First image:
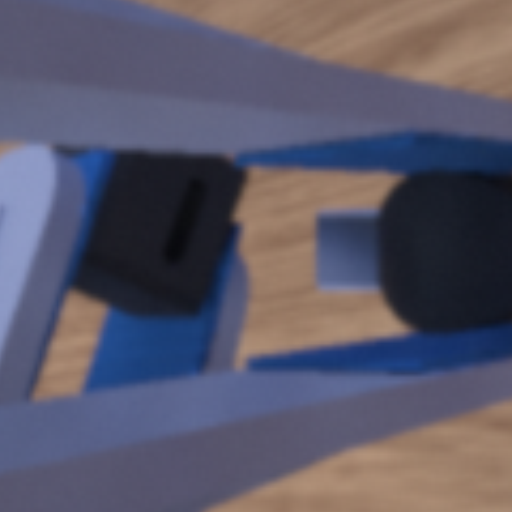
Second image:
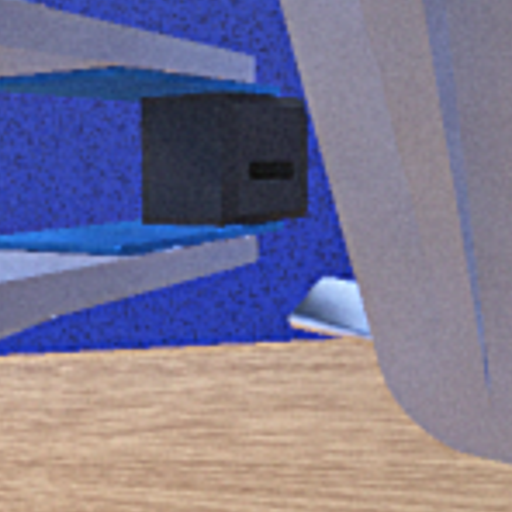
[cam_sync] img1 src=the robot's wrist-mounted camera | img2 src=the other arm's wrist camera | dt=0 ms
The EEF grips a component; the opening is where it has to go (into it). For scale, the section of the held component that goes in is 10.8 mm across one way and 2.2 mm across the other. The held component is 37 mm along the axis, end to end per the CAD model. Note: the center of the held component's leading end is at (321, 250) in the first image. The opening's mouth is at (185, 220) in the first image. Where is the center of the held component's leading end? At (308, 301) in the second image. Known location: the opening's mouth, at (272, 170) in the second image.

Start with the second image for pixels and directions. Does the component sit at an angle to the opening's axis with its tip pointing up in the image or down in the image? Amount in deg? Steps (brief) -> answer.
Tip at (308, 301)
10 mm back along its center line: (371, 314)
If it were straight, that would be at (371, 307)
The difference has a component of 6.6 px down in the image
At about 7.48 px/mm, that's 6.6 / 7.48 = 0.9 mm
Its tail end leans asin(0.9 / 10) = 5° that way, so its tip points up in the image
Answer: 5° up

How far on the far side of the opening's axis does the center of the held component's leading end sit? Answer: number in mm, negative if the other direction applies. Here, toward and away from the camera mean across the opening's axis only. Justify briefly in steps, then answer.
The second image: tip at (308, 301), opening at (272, 170)
The first image: tip at (321, 250), opening at (185, 220)
Let g be the gap along the axis, d the offset away from the second image's camera, and s the offset downward in the second image
s ≈ 18.0 mm
In the second image it looks 4.9 mm out along the axis: 0.82 g + 0.57 d - 0.05 s = 4.9
In the first image it looks 5.4 mm across the axis (down is positive): -0.81 d + 0.59 s = 5.4
Solving: g = 2.6 mm, d = 6.4 mm
Answer: 6.4

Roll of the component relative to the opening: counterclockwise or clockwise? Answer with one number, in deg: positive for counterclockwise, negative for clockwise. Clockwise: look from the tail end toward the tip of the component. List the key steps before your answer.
Across its tip, its midline runs from (307, 295) to (309, 307)
Matched to the opening, that would run from (308, 294) to (307, 308)
So it's rolled about 26° counterclockwise
Answer: 26
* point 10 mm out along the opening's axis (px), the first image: (238, 216)
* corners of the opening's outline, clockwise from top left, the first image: (191, 173), (210, 184), (179, 269), (159, 259)
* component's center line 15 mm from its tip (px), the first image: (410, 250)
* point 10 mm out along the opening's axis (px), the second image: (334, 170)
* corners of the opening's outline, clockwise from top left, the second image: (248, 161), (294, 160), (295, 179), (248, 182)
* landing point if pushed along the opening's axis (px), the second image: (292, 299)
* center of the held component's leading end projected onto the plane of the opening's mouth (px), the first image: (307, 251)
